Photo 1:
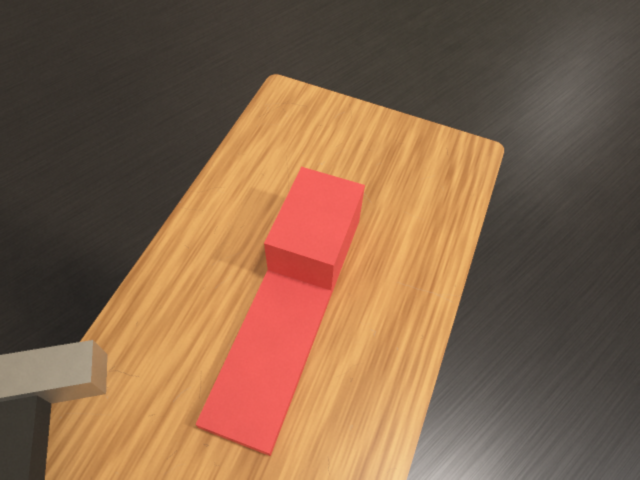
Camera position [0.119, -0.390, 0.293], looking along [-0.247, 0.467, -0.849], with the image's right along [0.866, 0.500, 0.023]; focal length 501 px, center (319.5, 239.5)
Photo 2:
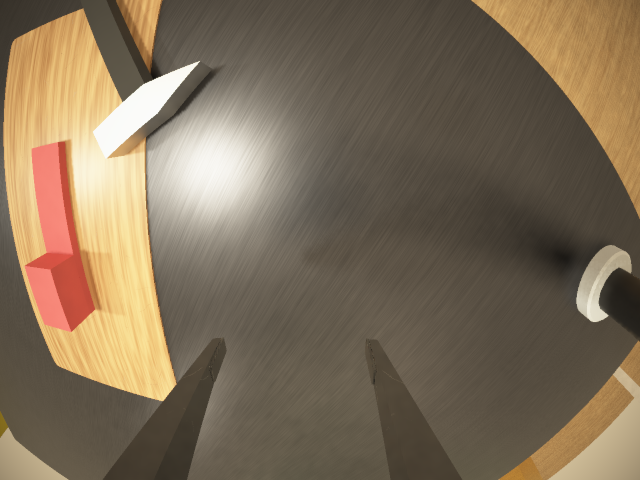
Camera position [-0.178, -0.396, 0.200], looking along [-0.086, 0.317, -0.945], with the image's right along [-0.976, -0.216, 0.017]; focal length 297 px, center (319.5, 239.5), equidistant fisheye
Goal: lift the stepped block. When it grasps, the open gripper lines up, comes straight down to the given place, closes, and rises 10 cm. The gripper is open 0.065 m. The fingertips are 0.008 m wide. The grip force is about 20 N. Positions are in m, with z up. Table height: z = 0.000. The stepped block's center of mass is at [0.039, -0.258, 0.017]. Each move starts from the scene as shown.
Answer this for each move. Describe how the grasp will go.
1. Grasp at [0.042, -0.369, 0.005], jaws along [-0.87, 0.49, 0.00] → It slips out as the fingers close.
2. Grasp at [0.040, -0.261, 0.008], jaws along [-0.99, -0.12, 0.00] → It's held firmly, and lifts cleanly.
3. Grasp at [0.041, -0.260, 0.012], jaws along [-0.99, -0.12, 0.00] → It's held firmly, and lifts cleanly.
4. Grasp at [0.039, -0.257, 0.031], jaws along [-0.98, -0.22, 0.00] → It's held firmly, and lifts cleanly.
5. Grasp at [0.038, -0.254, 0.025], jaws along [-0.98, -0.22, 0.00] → It's held firmly, and lifts cleanly.
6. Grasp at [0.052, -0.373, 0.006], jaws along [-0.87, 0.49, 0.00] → It slips out as the fingers close.
